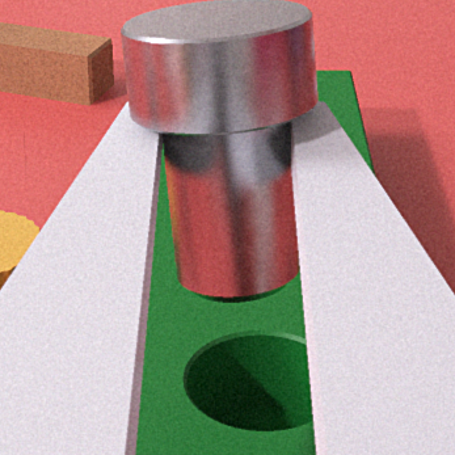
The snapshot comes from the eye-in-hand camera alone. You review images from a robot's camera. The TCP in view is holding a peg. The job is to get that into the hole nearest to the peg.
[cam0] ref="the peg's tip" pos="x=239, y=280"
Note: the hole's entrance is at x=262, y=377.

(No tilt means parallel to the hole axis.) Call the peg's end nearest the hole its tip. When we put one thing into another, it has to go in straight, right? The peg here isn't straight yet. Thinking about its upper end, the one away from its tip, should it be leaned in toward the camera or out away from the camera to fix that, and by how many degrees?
In toward the camera, 9 degrees.

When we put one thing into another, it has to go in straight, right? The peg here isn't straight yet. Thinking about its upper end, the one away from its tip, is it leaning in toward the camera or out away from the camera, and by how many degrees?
Out away from the camera, 9 degrees.
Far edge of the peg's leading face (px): x=240, y=260
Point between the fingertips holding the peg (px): x=226, y=114
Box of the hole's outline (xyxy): [187, 332, 338, 428]
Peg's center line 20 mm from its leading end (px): x=229, y=163
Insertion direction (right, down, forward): [0.00, 0.91, 0.42]
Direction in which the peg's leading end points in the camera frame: [0.08, 0.96, 0.27]
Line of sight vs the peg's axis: 65°

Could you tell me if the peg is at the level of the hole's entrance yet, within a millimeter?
No
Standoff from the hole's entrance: 19 mm
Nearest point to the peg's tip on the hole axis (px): x=264, y=282
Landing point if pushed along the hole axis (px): x=238, y=376
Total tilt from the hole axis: 10°
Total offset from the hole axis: 4 mm
